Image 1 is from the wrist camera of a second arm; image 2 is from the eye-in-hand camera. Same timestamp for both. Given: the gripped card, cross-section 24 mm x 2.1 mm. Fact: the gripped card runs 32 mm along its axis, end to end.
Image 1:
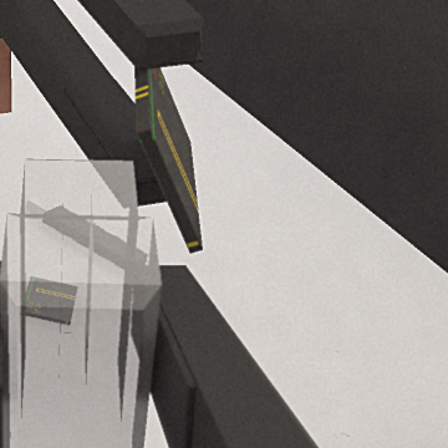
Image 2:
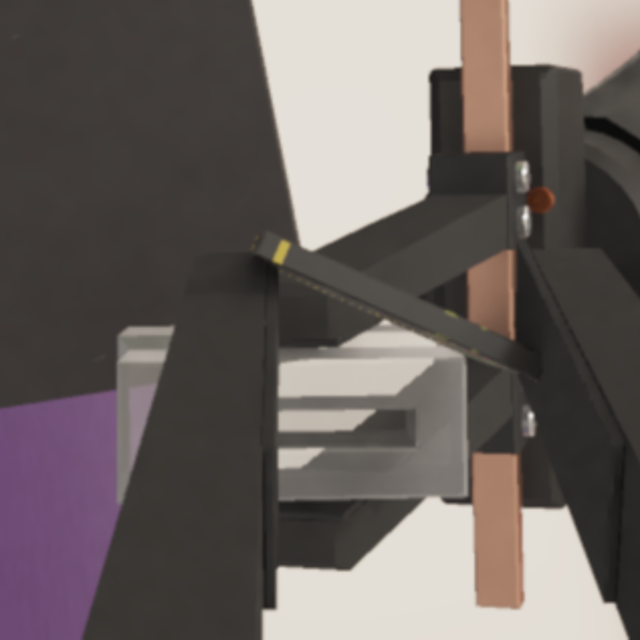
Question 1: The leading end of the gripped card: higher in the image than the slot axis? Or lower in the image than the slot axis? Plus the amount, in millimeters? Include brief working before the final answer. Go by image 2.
Leading end at (361, 298), slot at (292, 430)
Gap along the axis ≈ 9.2 mm
Pushed straight in, it lands at (356, 293)
Its miss has a component of 137.3 px toward the top of the picture
Scale that way ≈ 9.64 px/mm
Offset = 137.3 / 9.64 = 14.2 mm
Answer: 14.2 mm higher

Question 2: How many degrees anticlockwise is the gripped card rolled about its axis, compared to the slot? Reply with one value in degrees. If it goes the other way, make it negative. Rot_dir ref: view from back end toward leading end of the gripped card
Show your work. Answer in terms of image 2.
Across its leading end, its midline runs from (357, 308) to (365, 288)
Matched to the slot, that would run from (361, 308) to (361, 287)
So it's rolled about 25° clockwise
Answer: -25

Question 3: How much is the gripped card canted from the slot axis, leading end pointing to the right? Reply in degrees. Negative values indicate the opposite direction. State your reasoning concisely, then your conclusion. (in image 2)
Leading end at (361, 298)
30 mm back along its center line: (399, 305)
If it were straight, that would be at (383, 320)
The difference has a component of 15.5 px to the right
At about 12.78 px/mm, that's 15.5 / 12.78 = 1.2 mm
Its back end leans asin(1.2 / 30) = 2° that way, so its leading end points to the left
Answer: -2

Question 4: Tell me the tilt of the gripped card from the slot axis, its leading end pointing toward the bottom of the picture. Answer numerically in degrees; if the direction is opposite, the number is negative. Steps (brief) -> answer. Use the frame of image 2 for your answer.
Leading end at (361, 298)
30 mm back along its center line: (399, 305)
If it were straight, that would be at (383, 320)
The difference has a component of 15.4 px toward the top of the picture
At about 12.86 px/mm, that's 15.4 / 12.86 = 1.2 mm
Its back end leans asin(1.2 / 30) = 2° that way, so its leading end points toward the bottom of the picture
Answer: 2

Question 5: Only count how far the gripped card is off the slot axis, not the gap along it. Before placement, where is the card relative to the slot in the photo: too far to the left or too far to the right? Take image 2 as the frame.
It's too far to the right.

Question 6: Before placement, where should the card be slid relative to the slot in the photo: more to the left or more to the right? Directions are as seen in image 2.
It should be slid more to the left.

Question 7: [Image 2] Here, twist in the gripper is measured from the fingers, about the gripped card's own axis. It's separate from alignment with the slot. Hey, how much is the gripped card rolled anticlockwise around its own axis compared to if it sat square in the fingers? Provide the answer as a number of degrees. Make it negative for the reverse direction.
-24
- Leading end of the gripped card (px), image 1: (170, 194)
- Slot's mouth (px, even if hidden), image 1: (74, 265)
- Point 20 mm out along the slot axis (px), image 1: (74, 190)
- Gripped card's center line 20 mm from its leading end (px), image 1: (165, 125)
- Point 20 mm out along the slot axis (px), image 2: (295, 463)
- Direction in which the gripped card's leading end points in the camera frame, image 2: [-0.08, 0.08, 0.99]
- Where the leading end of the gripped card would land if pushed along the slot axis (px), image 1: (176, 230)
